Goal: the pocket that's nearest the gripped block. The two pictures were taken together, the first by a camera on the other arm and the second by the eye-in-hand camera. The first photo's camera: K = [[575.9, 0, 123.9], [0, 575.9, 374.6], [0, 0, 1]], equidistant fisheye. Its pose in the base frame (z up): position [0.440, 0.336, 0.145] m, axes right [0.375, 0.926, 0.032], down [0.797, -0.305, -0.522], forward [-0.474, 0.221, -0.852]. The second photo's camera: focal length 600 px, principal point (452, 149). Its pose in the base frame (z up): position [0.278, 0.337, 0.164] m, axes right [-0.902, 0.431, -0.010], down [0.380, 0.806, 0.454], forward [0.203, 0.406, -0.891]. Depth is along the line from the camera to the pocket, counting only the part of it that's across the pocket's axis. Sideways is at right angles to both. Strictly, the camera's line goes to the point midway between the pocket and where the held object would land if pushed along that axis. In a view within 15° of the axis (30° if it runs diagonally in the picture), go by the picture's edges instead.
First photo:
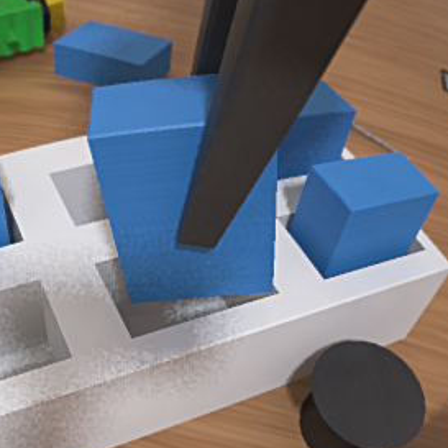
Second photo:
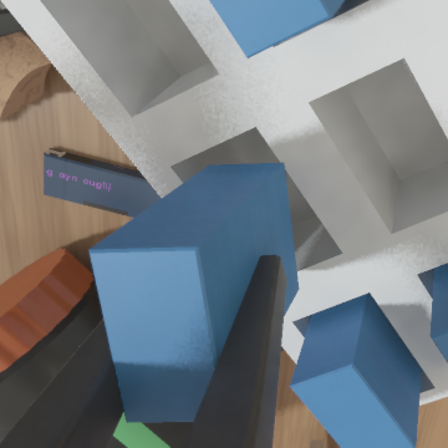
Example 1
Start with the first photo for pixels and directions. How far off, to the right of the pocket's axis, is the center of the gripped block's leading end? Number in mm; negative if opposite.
2.6
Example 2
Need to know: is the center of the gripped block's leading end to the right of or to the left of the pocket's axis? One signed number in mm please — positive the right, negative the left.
2.6
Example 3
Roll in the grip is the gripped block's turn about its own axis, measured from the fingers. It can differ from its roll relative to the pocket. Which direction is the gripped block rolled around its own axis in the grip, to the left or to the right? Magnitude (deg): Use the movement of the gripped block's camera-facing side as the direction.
0°
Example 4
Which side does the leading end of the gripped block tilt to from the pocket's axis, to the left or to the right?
Right
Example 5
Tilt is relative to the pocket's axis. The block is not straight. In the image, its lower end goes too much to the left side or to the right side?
right
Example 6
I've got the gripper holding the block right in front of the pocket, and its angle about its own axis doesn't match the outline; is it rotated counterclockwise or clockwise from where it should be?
It's rotated 23° clockwise from where it should be.
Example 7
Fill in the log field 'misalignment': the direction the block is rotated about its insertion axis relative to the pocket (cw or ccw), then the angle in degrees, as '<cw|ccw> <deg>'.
cw 23
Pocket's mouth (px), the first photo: (187, 277)
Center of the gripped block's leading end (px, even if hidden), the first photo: (199, 269)
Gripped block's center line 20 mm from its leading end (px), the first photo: (192, 210)
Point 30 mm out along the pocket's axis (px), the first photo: (203, 185)
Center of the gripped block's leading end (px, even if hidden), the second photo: (256, 228)
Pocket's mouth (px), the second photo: (259, 211)
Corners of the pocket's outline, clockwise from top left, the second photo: (170, 166), (255, 126), (342, 253), (263, 285)
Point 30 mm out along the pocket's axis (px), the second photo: (216, 290)
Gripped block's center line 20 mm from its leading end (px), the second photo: (224, 264)
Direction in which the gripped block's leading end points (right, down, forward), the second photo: [0.02, -0.27, 0.96]
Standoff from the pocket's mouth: 3.5 mm
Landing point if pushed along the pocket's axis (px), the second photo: (260, 220)
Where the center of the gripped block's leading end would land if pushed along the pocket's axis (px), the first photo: (197, 279)
